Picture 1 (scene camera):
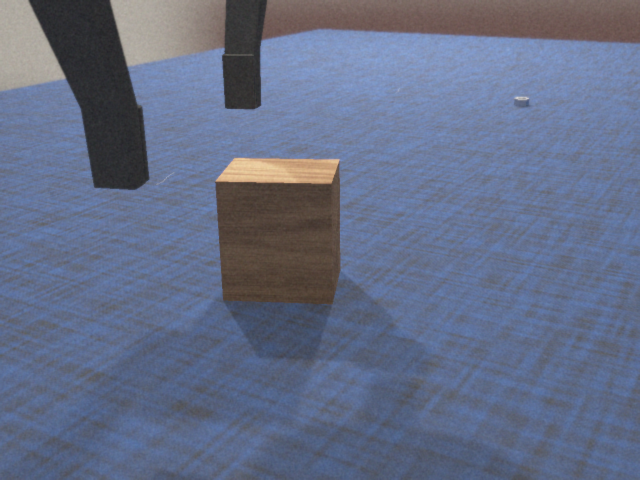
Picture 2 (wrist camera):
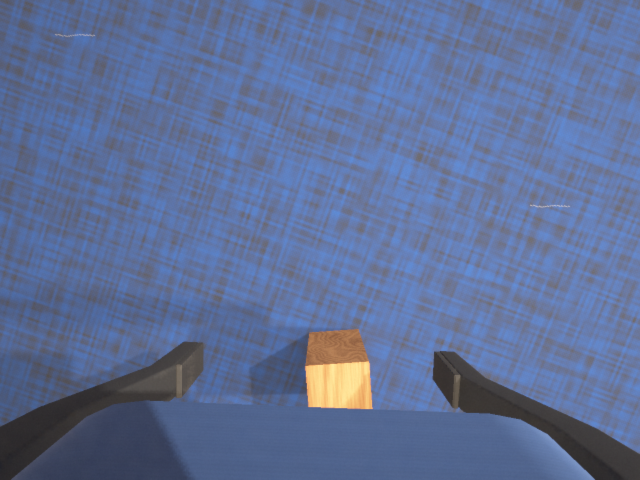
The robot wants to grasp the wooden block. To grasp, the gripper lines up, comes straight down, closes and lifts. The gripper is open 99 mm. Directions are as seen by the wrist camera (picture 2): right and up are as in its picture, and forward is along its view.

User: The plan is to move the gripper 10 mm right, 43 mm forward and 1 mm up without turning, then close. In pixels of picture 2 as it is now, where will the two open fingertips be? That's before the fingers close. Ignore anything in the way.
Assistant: (250, 325) and (423, 332)

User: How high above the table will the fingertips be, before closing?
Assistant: 14 mm

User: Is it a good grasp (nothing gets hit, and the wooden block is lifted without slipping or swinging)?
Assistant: No.
